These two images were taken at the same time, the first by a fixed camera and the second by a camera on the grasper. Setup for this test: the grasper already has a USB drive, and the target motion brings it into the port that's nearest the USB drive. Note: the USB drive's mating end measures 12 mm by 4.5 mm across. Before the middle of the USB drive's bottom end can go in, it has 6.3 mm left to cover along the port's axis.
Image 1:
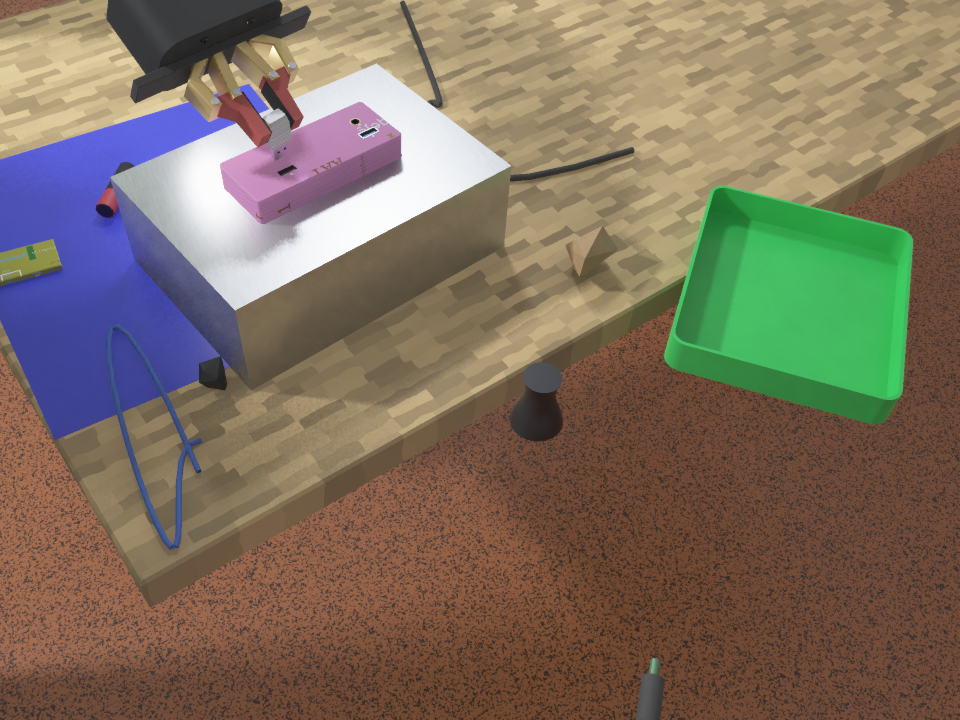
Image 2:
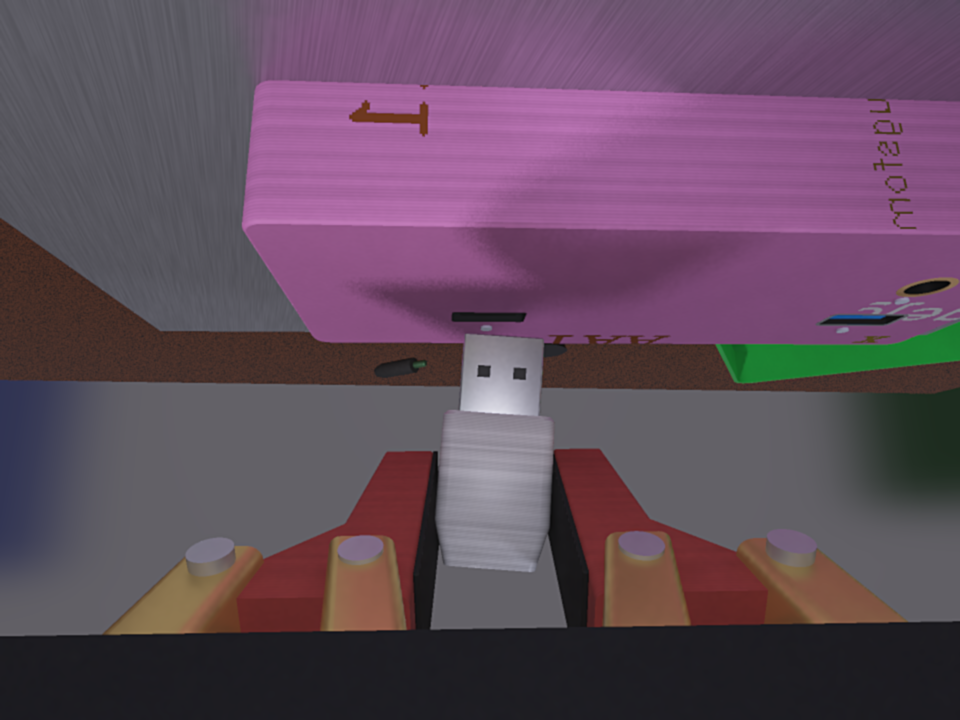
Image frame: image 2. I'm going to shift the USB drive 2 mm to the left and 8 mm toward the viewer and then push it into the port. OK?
Not yet. That move goes the wrong way. Swing the USB drive's rear end 5 degrees to the right and 4 degrees toward the viewer, pivoting on its tip. Twist it 4 degrees clockwise, as seen from its rear end. Shift the USB drive 2 mm to the left and 8 mm away from the viewer. Then guide it straight in.
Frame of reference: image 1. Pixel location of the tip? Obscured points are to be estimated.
x=280, y=154
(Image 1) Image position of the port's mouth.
x=287, y=170
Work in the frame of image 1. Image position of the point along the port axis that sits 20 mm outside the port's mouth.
x=283, y=145
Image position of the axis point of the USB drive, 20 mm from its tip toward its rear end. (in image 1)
x=276, y=132
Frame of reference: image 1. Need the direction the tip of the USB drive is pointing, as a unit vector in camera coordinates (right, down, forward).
[-0.04, 0.56, 0.83]
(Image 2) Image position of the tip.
x=503, y=338
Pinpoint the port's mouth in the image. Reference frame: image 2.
x=488, y=317
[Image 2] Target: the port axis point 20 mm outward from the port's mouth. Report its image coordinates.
x=490, y=435
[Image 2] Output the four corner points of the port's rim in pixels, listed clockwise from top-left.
x=451, y=312, x=527, y=312, x=523, y=322, x=451, y=321
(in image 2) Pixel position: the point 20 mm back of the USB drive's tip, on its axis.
x=495, y=470
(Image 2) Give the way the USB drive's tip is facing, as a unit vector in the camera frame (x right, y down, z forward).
[0.07, -0.98, 0.19]
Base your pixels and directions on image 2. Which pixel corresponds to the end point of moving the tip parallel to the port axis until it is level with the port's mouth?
x=502, y=299
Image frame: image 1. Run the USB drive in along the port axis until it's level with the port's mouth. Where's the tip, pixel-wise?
x=281, y=162
